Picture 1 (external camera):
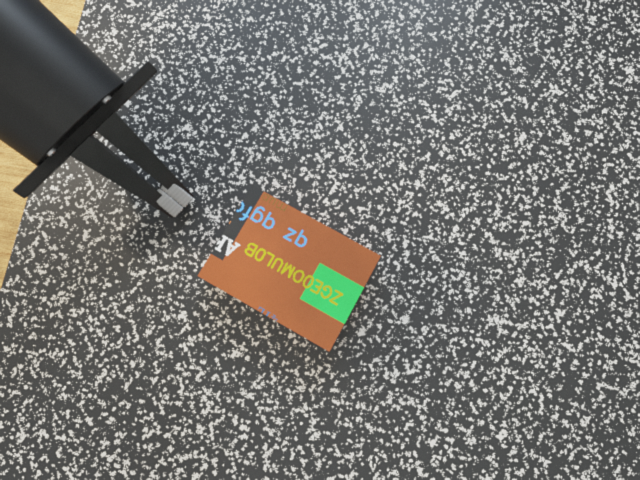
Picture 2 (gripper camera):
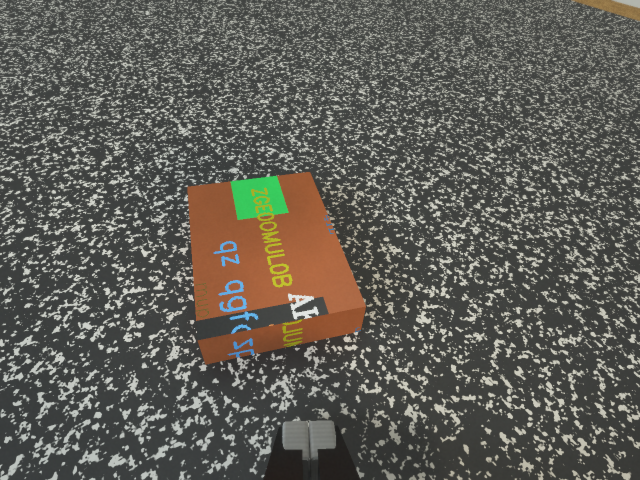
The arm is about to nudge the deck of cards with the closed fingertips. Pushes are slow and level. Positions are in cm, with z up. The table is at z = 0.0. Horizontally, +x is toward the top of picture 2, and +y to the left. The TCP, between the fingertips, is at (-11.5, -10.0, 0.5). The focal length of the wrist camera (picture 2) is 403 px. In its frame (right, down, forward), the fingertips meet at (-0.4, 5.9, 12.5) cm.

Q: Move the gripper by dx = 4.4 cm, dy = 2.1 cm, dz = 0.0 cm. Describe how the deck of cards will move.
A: It slides, and turns clockwise by about 10° (seen from above).

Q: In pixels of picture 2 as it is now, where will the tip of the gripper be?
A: (255, 311)

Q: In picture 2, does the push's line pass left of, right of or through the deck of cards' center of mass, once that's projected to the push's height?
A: Left of it
